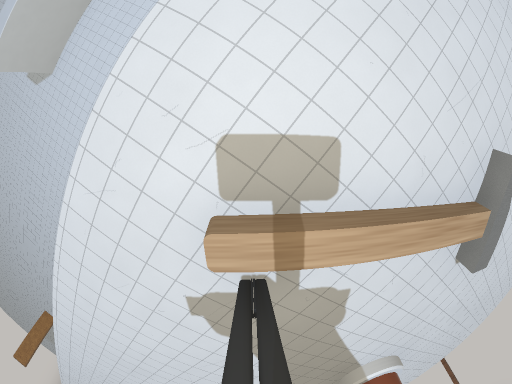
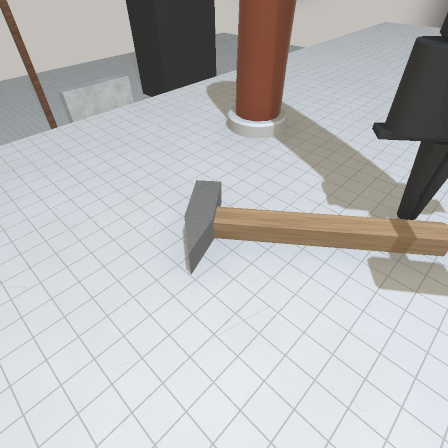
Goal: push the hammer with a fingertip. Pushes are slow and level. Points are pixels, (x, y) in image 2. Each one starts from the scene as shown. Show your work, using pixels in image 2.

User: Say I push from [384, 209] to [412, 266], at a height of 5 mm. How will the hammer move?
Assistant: Center of mass: [216, 217]
Looking along the push, its line passes 167 mm left of the center of mass.
Pushing on the left turns it clockwise.
Answer: It slides, and turns clockwise by about 15° (seen from above).

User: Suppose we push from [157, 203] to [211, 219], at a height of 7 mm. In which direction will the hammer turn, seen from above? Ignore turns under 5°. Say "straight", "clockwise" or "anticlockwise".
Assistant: Center of mass: [216, 217]
Looking along the push, its line passes 1 mm left of the center of mass.
That leaves almost no lever to turn it.
Answer: straight
